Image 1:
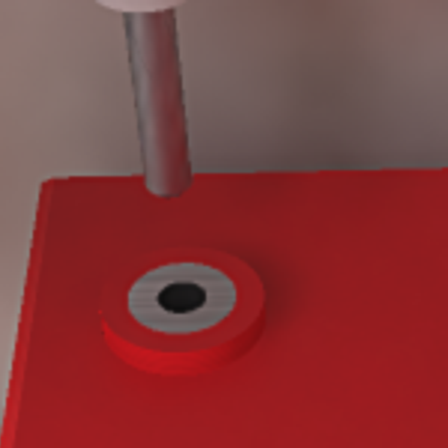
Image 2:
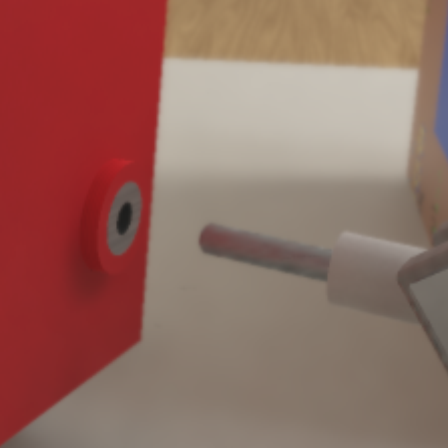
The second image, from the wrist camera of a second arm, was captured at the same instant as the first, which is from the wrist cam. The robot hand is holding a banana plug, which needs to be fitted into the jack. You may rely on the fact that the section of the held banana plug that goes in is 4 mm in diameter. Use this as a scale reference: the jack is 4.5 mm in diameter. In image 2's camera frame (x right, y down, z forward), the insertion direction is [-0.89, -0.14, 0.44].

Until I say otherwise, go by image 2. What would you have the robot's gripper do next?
It's lined up and straight, so push it straight in.
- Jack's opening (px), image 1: [182, 297]
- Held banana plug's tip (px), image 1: [169, 188]
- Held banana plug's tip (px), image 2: [203, 237]
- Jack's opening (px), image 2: [124, 218]
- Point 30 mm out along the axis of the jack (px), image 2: [342, 268]
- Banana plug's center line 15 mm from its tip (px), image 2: [315, 262]
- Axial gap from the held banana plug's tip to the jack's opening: 11.5 mm
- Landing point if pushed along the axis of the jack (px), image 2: [124, 218]
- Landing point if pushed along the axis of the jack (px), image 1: [181, 297]
